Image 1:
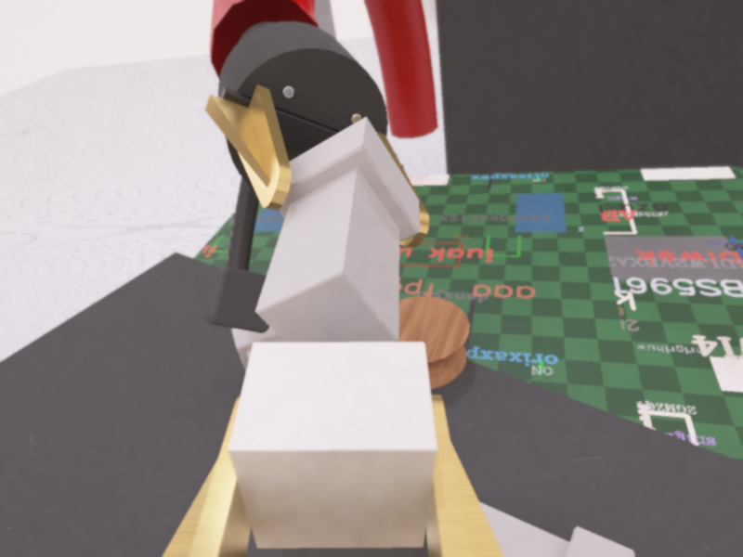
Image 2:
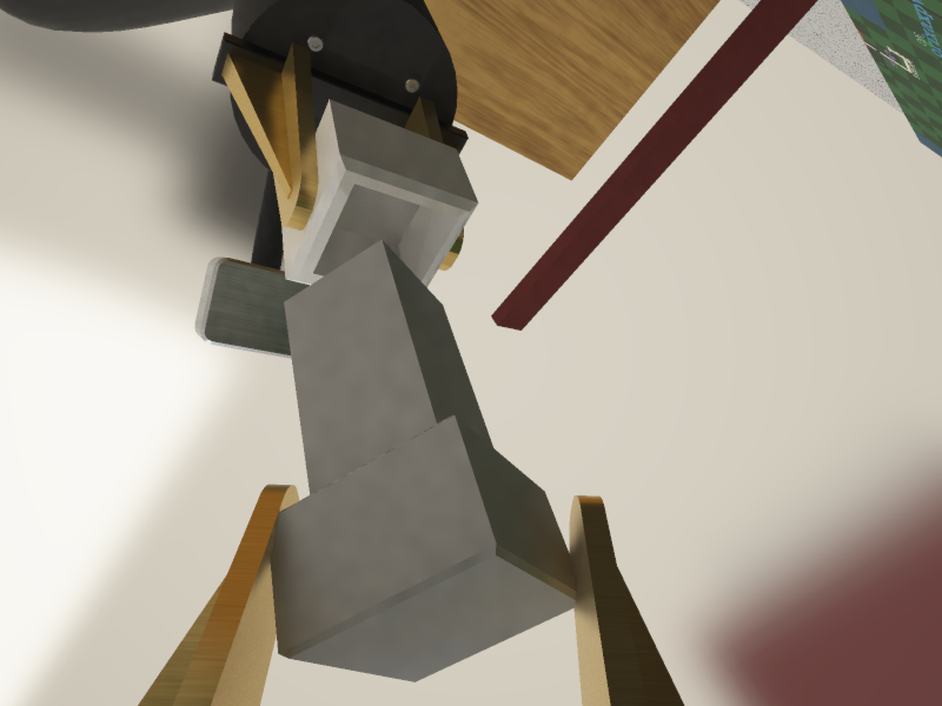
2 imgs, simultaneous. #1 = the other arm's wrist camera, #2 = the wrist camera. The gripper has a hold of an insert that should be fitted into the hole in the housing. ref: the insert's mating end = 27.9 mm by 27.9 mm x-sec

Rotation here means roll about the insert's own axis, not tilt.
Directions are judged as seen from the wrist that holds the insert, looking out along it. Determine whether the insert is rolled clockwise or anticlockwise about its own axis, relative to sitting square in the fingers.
Anticlockwise
